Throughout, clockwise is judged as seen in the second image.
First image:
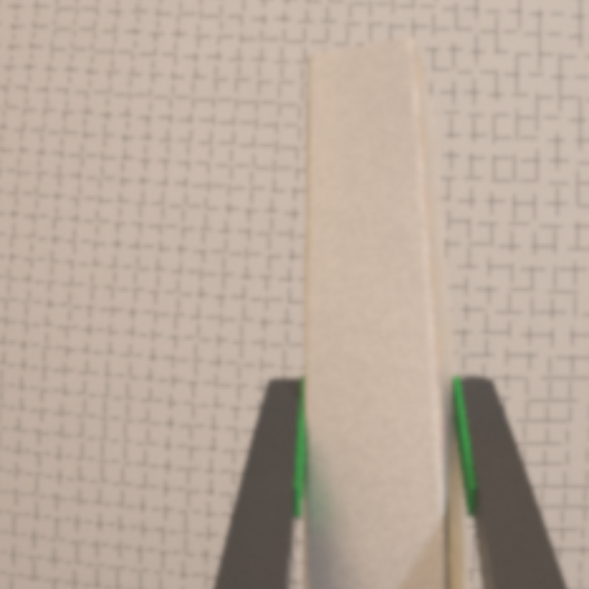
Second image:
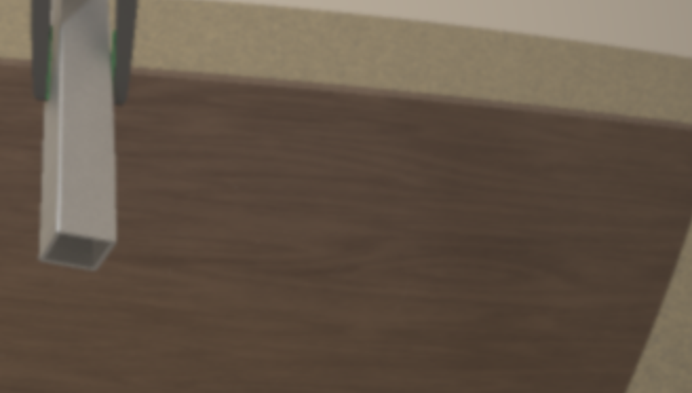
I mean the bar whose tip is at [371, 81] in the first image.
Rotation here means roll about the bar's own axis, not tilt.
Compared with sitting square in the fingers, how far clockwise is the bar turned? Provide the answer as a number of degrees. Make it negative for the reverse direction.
+13.7
